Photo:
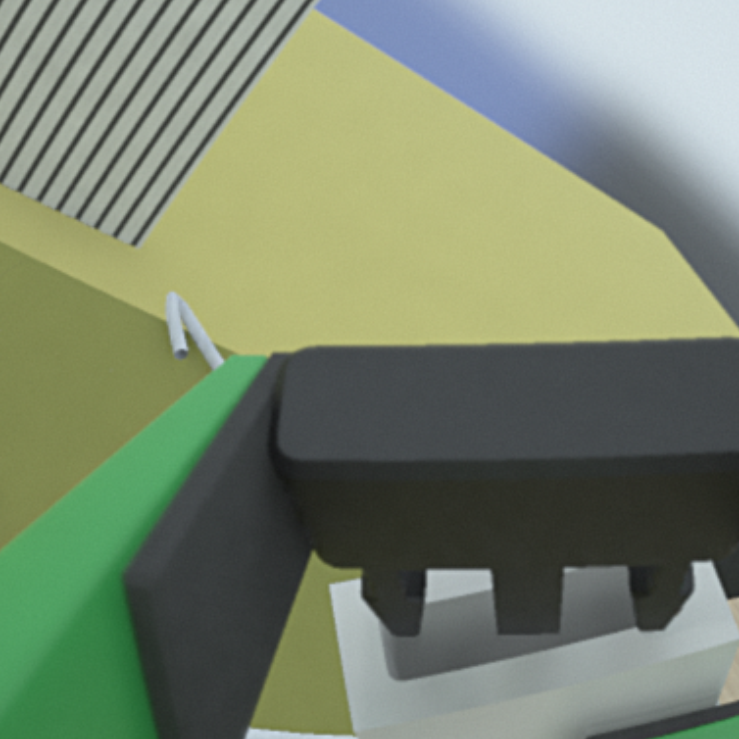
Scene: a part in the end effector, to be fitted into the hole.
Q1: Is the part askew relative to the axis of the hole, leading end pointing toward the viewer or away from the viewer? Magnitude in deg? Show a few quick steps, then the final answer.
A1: If it were straight, the part would be seen about 25° from end-on
It's seen about 19° from end-on
Its tail end leans 25 - 19 = 6° toward the viewer, so its leading end points away from the viewer
Answer: 6° away

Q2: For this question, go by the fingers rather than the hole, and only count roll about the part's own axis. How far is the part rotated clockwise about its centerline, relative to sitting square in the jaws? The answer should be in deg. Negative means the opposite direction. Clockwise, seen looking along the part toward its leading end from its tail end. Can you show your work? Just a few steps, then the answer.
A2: Across its leading end, its midline runs from [391, 601] to [664, 595]
Square in the fingers, that would run from [391, 601] to [664, 595]
So it's rolled about 0°
Answer: 0

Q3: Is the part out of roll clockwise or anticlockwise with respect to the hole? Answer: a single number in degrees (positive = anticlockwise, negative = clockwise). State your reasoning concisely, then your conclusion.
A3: Across its leading end, its midline runs from [391, 601] to [664, 595]
Matched to the hole, that would run from [393, 629] to [658, 567]
So it's rolled about 13° clockwise
Answer: -13

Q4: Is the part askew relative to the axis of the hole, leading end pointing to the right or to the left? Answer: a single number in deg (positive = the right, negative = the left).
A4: -1

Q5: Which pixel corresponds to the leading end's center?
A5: [527, 600]

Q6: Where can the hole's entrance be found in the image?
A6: [531, 616]

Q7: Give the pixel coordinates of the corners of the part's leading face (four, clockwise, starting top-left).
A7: [392, 566], [661, 561], [667, 630], [389, 636]

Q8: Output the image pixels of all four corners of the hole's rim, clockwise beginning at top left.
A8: [376, 613], [662, 547], [687, 613], [389, 684]

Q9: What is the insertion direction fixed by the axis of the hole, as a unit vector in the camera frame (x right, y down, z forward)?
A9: [0.05, 0.74, 0.67]

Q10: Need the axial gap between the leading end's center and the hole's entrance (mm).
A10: 4.5

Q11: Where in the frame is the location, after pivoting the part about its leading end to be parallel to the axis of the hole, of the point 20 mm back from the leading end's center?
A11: [521, 504]

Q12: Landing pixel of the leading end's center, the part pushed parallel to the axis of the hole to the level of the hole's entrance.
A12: [529, 618]
